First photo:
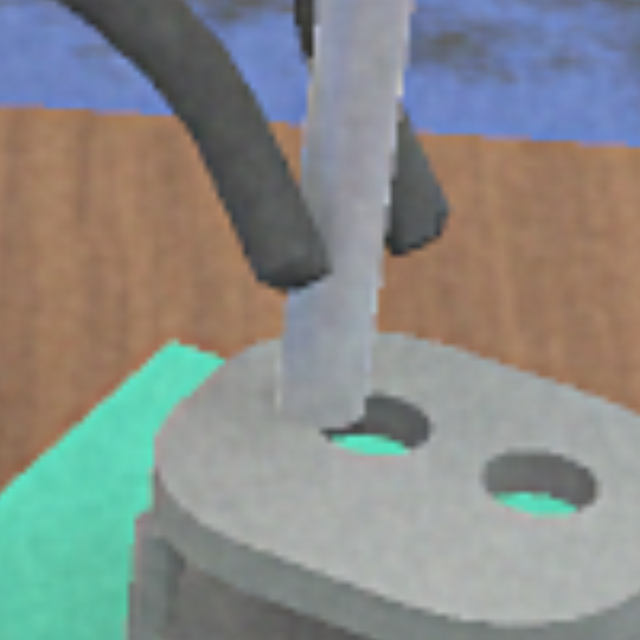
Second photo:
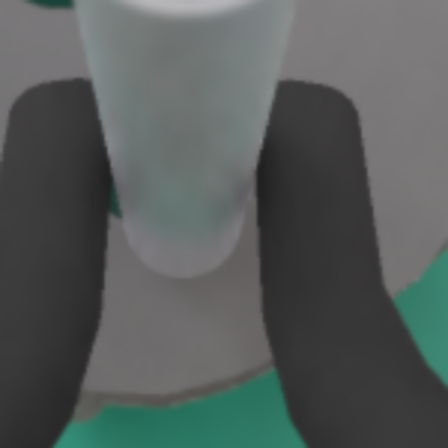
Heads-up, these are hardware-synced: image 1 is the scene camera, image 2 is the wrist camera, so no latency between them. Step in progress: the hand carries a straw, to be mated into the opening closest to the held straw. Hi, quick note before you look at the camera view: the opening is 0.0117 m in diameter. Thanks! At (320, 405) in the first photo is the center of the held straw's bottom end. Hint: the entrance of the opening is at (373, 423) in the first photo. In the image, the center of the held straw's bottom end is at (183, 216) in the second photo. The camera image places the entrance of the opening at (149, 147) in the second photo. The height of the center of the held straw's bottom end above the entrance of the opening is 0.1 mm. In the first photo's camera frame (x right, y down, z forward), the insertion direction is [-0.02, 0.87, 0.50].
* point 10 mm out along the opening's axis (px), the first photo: (383, 339)
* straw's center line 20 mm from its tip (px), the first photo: (339, 235)
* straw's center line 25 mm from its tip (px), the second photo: (183, 154)
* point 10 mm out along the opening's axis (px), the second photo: (147, 120)
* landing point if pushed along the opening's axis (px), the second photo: (183, 216)
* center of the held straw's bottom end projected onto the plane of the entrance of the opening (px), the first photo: (320, 406)
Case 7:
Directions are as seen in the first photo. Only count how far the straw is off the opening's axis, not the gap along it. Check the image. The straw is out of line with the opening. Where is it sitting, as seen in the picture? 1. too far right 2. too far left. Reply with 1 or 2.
2
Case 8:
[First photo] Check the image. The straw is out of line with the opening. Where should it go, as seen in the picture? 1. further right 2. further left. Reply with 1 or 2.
1
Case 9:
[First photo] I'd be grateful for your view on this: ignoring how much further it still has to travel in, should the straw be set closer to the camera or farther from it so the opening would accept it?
closer
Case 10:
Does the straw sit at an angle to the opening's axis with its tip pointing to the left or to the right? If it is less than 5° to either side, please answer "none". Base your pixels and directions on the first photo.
none
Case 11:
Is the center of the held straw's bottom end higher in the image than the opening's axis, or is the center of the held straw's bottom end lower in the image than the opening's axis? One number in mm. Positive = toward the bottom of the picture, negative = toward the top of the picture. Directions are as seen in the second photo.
5
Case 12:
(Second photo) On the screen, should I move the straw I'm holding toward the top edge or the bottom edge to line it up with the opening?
top
